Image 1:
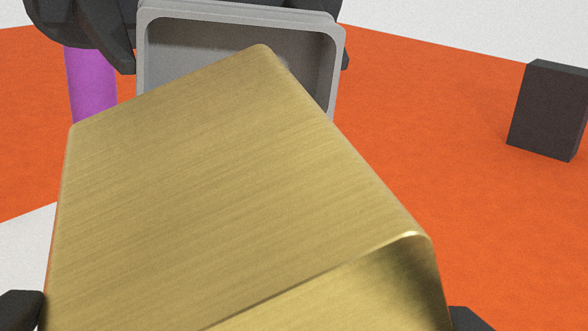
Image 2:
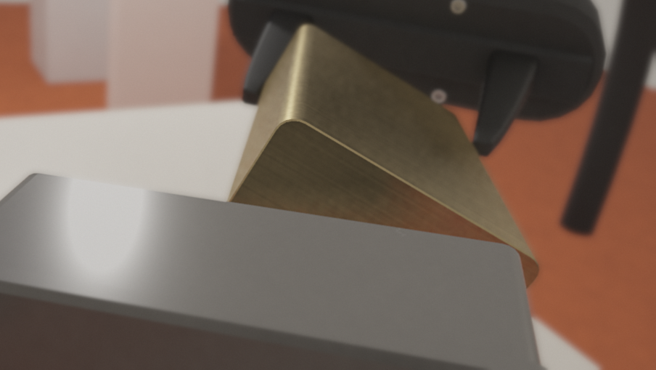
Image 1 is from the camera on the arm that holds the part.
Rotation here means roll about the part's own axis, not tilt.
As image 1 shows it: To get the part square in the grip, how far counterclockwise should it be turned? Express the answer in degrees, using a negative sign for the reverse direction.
-24

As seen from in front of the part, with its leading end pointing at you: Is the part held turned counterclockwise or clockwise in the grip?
clockwise

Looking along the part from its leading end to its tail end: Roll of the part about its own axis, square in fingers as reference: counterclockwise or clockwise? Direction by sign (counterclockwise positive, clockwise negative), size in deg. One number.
-24

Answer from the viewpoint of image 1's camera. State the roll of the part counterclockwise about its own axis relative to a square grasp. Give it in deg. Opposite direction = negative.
24
